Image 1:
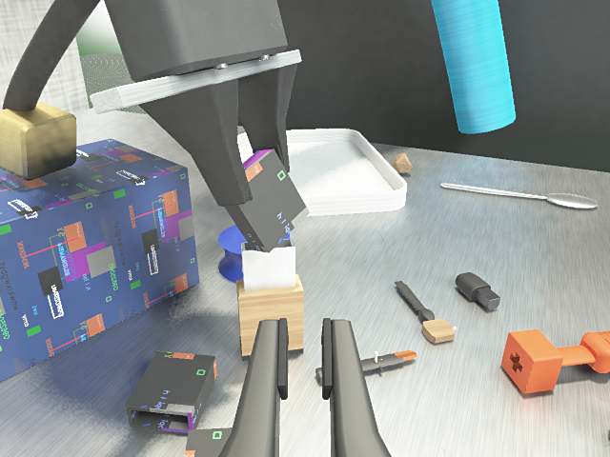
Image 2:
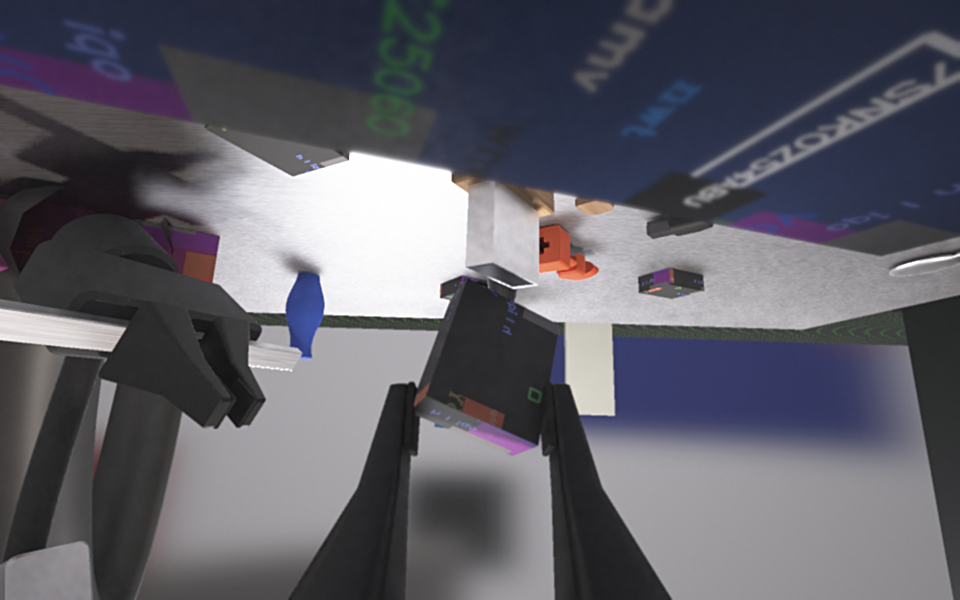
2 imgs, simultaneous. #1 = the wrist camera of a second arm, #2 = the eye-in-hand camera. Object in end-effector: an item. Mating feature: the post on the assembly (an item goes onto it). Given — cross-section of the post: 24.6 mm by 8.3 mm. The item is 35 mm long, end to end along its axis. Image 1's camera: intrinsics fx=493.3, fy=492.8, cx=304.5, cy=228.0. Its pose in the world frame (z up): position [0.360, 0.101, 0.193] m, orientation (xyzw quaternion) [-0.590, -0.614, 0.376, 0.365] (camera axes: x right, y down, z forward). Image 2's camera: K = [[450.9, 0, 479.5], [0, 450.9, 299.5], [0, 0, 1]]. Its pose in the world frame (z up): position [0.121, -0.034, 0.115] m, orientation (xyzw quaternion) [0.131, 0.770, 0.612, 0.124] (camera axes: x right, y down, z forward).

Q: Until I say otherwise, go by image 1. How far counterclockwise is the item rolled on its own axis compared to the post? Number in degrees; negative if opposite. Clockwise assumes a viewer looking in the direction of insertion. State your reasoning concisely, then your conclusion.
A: Across its leading end, its midline runs from [260, 252] to [301, 212]
Matched to the post, that would run from [254, 246] to [309, 216]
So it's rolled about 34° counterclockwise
Final answer: 34
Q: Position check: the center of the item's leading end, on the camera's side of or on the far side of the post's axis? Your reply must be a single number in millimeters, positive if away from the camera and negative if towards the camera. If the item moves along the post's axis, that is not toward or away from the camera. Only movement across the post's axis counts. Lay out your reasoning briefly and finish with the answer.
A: Image 1: leading end at [281, 231], post at [268, 244]
Image 2: leading end at [504, 311], post at [504, 276]
Let g be the gap along the axis, d the offset away from image 1's camera, and s the offset to the right in image 1
s ≈ 6.6 mm
In image 1 it looks 5.7 mm out along the axis: 0.88 g + 0.48 d - 0.01 s = 5.7
In image 2 it looks 0.1 mm across the axis (right is positive): 0.91 d + 0.41 s = 0.1
Solving: g = 8.1 mm, d = -2.9 mm
Final answer: -2.9
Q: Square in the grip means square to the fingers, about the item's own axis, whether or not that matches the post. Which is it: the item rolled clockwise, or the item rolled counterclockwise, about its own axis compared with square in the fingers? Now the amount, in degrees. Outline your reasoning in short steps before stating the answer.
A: Across its leading end, its midline runs from [260, 252] to [301, 212]
Square in the fingers, that would run from [271, 251] to [291, 213]
So it's rolled about 26° clockwise
Final answer: clockwise, 26°
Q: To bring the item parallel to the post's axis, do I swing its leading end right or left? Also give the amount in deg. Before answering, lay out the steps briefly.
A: Leading end at [281, 231]
30 mm back along its center line: [248, 177]
If it were straight, that would be at [280, 169]
The difference has a component of 32.1 px left
At about 2.33 px/mm, that's 32.1 / 2.33 = 13.8 mm
Its tail end leans asin(13.8 / 30) = 27° that way, so its leading end points right
Final answer: left, 27°
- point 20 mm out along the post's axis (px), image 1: [266, 205]
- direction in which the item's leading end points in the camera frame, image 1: [0.45, 0.78, 0.44]
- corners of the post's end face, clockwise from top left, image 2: [464, 267], [492, 262], [538, 285], [513, 288]
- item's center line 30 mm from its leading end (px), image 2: [477, 409]
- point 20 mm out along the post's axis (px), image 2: [502, 351]
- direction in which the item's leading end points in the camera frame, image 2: [0.24, -0.77, 0.59]
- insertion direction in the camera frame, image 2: [0.03, -0.98, 0.22]
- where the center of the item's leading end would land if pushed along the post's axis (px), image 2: [504, 283]
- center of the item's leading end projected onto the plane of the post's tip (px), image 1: [282, 247]
